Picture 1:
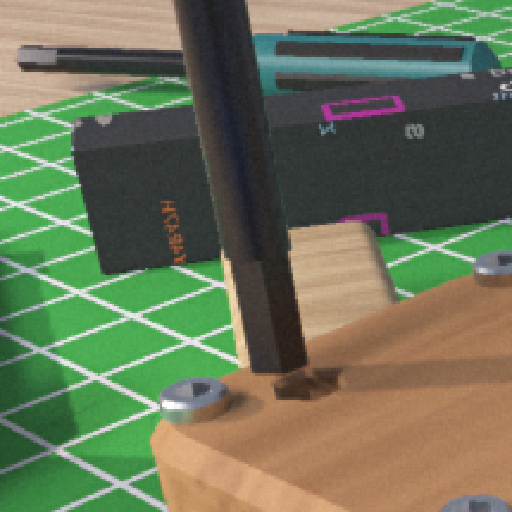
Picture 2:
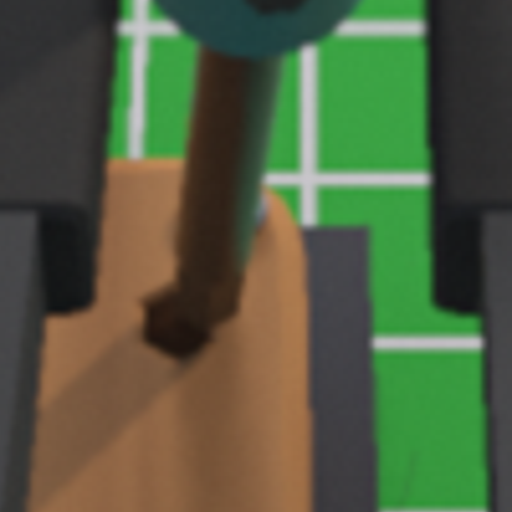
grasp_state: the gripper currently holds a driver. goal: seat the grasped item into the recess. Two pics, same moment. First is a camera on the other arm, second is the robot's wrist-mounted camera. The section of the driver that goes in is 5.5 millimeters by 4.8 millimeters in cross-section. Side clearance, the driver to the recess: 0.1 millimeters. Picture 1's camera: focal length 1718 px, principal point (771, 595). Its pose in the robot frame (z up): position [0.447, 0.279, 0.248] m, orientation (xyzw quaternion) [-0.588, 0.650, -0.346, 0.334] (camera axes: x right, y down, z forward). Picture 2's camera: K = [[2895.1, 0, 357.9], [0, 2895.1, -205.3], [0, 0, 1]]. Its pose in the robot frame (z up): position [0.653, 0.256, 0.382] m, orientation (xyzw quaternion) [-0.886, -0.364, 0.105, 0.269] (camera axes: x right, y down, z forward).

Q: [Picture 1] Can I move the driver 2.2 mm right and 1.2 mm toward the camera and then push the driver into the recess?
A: No. Tilt the driver's top 6° toward the camera, pivoting on its leading end. Then make that move, and guide it straight in.
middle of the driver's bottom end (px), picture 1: (279, 366)
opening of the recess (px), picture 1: (309, 384)
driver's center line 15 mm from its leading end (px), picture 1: (246, 192)
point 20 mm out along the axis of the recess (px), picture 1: (267, 157)
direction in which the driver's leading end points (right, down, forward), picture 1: [0.05, 0.89, 0.45]
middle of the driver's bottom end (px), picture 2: (206, 297)
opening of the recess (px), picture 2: (176, 321)
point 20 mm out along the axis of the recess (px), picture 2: (164, 203)
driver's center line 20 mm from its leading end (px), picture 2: (221, 193)
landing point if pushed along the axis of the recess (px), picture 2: (206, 306)
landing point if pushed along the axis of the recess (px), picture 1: (283, 382)
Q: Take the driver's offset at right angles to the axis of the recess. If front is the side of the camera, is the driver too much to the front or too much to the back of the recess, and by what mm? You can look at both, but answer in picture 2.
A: Too much to the back, 1.0 mm.
